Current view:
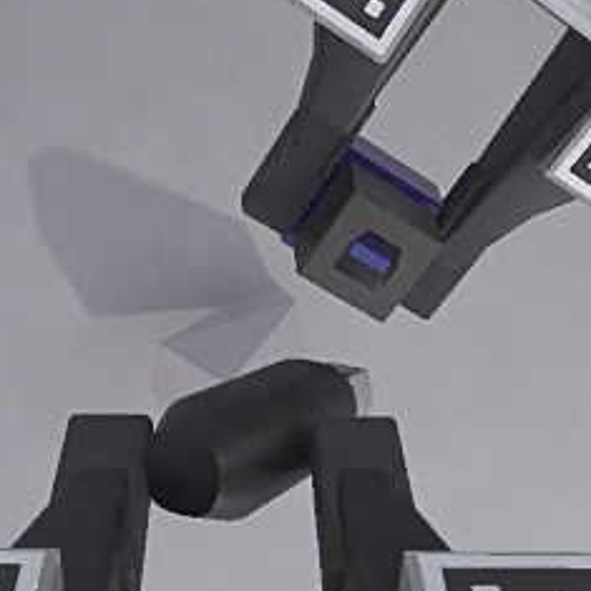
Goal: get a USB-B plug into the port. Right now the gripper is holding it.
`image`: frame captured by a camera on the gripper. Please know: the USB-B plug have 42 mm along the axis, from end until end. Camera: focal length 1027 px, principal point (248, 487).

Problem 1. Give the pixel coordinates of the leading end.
(345, 391)
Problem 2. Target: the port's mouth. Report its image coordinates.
(370, 260)
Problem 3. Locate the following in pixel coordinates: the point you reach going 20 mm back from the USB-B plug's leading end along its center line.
(279, 424)
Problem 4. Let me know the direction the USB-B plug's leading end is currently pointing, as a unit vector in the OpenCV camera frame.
[0.46, -0.27, 0.85]
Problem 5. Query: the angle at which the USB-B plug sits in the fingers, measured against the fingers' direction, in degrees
34
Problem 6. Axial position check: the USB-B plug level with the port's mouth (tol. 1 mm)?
no
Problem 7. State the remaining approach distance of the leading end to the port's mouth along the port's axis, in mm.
29.8 mm
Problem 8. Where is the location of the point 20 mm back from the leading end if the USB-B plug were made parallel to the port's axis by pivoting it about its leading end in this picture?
(359, 482)
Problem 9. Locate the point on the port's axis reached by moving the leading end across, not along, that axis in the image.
(393, 359)
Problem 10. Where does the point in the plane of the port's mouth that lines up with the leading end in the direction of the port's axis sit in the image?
(329, 289)
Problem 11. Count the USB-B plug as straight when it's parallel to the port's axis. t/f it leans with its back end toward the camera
true
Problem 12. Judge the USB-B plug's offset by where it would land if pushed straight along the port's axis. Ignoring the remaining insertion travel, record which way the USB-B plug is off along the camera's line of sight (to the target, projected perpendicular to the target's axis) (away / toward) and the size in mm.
Away, 3.4 mm
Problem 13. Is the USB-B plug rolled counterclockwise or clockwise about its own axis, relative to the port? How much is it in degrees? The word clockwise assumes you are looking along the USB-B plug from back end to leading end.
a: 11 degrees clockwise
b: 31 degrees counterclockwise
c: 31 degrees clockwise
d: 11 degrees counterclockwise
b
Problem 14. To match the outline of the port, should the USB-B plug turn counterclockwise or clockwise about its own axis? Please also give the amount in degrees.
31 degrees clockwise
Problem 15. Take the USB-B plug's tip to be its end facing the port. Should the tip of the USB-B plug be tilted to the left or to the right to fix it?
The tip should be tilted to the left.
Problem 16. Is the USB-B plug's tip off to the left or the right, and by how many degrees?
The right, 23°
